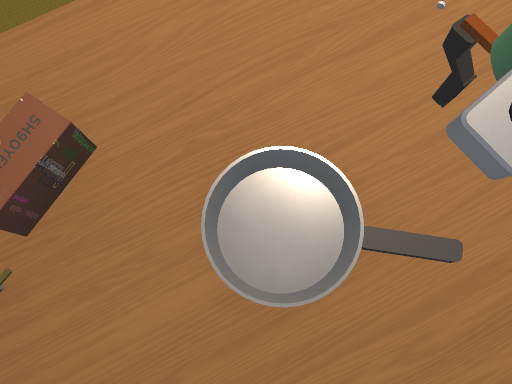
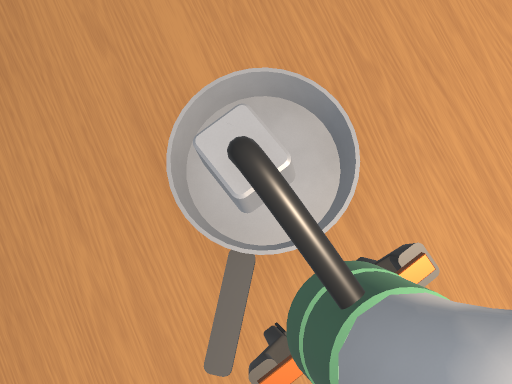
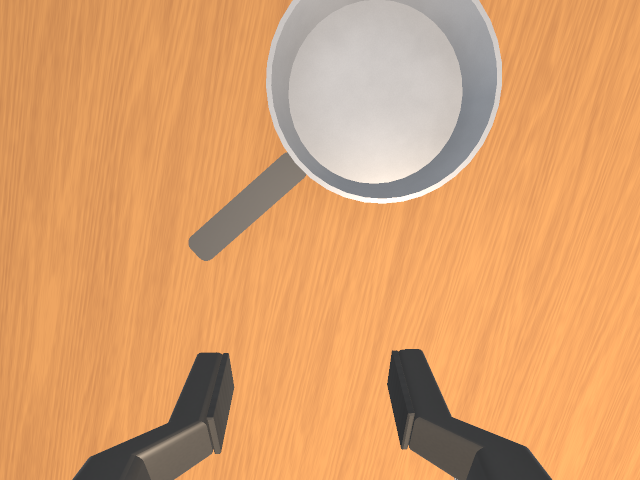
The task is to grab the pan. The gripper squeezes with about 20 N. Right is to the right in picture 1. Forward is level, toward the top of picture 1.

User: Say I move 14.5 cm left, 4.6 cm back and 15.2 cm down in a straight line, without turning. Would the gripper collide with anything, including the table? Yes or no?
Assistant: No
